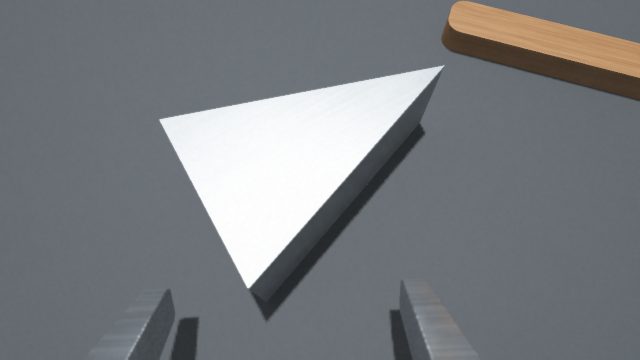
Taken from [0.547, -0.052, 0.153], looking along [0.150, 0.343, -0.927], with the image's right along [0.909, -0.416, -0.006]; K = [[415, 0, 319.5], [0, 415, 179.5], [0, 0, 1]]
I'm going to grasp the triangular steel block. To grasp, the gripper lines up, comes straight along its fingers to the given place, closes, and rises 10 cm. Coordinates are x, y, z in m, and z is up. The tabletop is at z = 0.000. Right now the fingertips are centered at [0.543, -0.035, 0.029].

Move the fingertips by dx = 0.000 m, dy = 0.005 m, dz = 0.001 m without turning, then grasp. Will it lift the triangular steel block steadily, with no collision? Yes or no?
No

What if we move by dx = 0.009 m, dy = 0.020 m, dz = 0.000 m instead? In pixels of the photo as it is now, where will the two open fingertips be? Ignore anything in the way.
[182, 228] and [395, 221]

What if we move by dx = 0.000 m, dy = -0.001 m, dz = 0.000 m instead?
[174, 302] and [401, 294]

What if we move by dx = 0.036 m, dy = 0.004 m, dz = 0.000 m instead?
[280, 238] and [495, 230]
